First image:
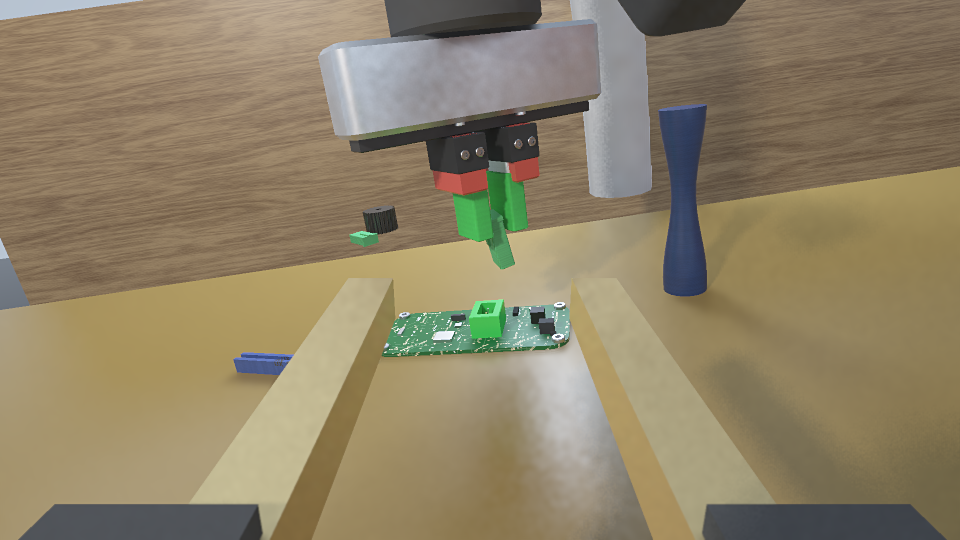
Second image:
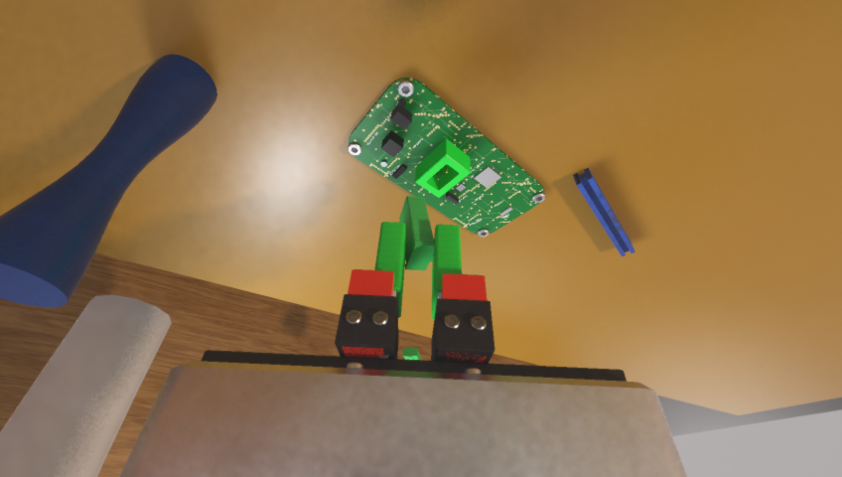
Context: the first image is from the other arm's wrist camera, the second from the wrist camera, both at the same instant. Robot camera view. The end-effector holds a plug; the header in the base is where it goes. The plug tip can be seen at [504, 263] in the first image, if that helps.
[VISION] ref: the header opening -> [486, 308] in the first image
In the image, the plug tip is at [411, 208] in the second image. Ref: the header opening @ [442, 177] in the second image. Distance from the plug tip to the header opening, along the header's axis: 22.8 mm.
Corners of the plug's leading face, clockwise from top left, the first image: [493, 261], [506, 256], [515, 264], [501, 270]
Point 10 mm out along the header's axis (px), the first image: [484, 291]
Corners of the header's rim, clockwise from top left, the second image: [425, 182], [446, 163], [459, 173], [438, 190]
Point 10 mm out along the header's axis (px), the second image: [442, 191]
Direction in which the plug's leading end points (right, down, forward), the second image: [-0.14, -0.77, 0.62]
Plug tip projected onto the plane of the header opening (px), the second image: [413, 175]
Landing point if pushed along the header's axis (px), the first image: [509, 301]
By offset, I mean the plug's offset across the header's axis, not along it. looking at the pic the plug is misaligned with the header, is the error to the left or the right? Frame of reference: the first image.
to the right
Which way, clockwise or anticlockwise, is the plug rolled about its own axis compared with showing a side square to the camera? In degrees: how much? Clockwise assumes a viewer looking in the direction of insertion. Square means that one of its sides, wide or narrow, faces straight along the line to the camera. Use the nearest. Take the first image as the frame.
Anticlockwise, 12°
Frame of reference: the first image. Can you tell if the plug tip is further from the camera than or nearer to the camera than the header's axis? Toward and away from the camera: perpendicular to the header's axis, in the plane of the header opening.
Further
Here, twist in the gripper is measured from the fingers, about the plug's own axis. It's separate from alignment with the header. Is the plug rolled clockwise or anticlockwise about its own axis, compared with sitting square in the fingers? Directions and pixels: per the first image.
Clockwise
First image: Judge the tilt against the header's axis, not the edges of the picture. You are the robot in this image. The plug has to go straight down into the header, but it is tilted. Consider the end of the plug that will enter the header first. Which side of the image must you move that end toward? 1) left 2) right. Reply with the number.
1
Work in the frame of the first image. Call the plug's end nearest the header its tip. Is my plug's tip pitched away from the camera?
Yes.
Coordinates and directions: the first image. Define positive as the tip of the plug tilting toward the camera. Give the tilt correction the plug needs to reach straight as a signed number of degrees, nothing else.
6
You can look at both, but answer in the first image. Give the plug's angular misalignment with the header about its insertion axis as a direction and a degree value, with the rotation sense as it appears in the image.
anticlockwise 25 deg
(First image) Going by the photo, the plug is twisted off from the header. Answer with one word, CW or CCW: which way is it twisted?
CCW
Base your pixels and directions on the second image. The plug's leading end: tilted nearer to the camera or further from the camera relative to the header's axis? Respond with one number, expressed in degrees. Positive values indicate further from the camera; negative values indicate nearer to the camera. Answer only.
1
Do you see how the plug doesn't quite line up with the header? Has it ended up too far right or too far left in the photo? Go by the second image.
It's ended up too far left.
